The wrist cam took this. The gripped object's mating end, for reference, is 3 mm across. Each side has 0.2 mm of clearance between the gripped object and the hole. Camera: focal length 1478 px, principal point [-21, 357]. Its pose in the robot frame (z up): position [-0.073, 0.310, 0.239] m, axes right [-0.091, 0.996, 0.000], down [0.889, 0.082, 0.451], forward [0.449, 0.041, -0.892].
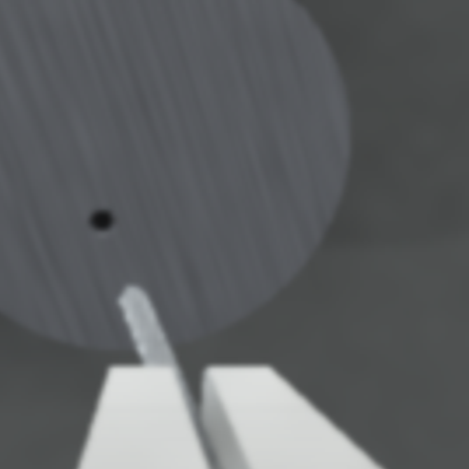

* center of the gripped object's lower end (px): [128, 287]
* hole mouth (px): [102, 222]
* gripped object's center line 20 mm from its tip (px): [154, 349]
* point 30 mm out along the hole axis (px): [120, 309]
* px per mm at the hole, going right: 6.9
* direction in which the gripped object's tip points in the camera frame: [-0.04, -0.37, 0.93]
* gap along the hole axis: 40 mm
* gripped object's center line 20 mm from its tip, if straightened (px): [145, 364]

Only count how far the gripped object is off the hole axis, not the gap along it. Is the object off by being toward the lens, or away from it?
Toward the lens, 7 mm.

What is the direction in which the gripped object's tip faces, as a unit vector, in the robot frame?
[0.09, -0.04, -1.00]

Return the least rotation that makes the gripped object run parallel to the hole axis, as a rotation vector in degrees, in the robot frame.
[2, 5, 0]

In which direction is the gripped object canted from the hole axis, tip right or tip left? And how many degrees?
left, 4°

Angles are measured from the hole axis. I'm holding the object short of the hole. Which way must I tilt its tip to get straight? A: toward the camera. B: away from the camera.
A

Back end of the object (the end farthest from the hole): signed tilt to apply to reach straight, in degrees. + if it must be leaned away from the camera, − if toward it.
4°

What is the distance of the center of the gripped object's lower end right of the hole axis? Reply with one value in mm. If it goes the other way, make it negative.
+2
